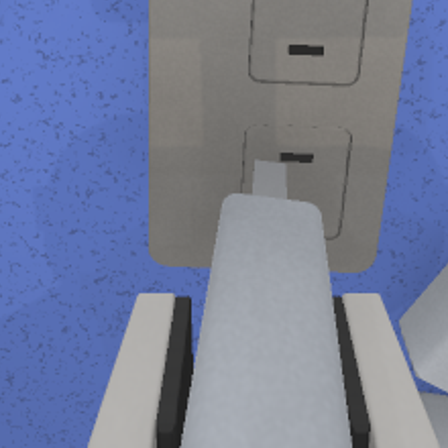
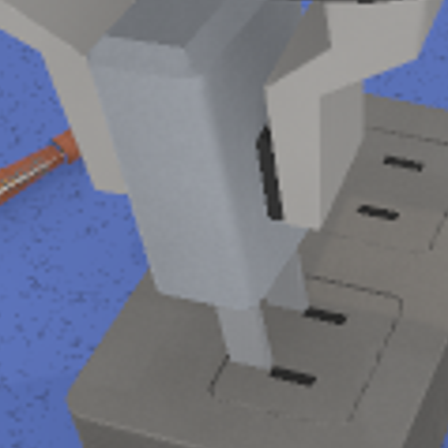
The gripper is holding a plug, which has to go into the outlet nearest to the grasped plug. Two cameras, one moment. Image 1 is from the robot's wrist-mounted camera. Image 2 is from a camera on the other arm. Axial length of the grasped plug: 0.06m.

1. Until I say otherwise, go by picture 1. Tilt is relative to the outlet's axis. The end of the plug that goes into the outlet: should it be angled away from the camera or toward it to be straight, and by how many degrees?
Toward the camera, 4°
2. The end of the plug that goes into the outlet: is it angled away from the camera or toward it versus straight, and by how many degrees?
Away from the camera, 4°
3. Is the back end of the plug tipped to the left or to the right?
left
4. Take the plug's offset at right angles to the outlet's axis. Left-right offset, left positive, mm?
5.8 mm
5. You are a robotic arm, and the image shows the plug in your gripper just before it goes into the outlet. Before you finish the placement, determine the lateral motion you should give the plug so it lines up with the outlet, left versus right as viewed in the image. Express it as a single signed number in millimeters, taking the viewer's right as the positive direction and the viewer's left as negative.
+5.8 mm
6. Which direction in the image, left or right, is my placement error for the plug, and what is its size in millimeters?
Left, 5.8 mm
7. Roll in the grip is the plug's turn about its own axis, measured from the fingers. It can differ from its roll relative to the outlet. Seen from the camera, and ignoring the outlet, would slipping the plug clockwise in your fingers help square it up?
No
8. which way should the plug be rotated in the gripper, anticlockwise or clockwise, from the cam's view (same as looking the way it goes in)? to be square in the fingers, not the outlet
anticlockwise
